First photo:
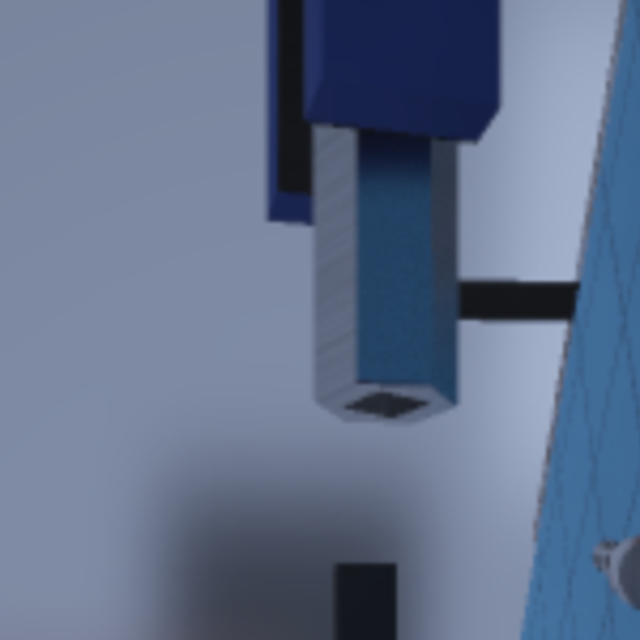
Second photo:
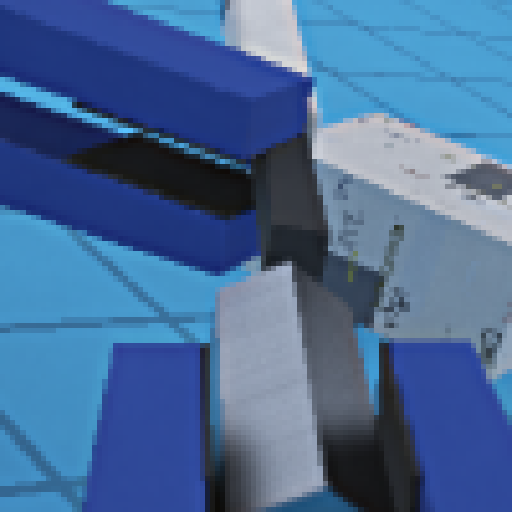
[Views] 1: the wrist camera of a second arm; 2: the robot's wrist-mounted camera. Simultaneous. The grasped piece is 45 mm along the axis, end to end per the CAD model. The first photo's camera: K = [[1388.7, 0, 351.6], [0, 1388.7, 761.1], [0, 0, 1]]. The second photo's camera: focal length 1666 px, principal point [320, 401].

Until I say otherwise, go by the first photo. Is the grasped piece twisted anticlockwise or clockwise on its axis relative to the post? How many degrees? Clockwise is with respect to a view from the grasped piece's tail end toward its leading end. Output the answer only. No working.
anticlockwise, 32°
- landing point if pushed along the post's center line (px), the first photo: [386, 563]
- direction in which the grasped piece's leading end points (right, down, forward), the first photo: [0.00, 1.00, -0.05]

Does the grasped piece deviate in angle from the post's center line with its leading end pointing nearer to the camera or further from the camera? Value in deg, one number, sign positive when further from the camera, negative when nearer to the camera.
0

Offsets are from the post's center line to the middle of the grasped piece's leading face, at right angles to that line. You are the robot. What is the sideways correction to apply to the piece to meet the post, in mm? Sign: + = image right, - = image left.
-2.3 mm

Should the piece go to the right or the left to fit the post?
It should go to the left.
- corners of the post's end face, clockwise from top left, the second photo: [273, 223], [331, 234], [319, 288], [261, 278]

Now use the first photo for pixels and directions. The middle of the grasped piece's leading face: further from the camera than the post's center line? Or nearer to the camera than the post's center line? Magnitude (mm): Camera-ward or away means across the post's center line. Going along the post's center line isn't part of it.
nearer, 2.3 mm

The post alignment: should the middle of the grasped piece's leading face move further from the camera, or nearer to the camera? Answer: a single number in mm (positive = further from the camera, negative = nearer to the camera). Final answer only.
2.3
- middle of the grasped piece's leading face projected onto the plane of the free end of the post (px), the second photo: [270, 270]
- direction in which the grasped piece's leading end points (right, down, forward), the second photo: [-0.07, -0.44, 0.90]
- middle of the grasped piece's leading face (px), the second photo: [277, 332]
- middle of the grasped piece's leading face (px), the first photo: [386, 405]
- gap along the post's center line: 16.5 mm
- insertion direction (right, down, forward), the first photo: [0.00, 1.00, -0.05]
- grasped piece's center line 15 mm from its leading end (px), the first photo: [386, 263]
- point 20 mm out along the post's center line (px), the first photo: [364, 379]
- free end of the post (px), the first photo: [364, 568]
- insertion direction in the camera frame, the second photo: [-0.07, -0.44, 0.90]
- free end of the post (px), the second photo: [296, 256]

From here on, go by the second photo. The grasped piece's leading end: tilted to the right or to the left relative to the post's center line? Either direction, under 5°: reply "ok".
ok
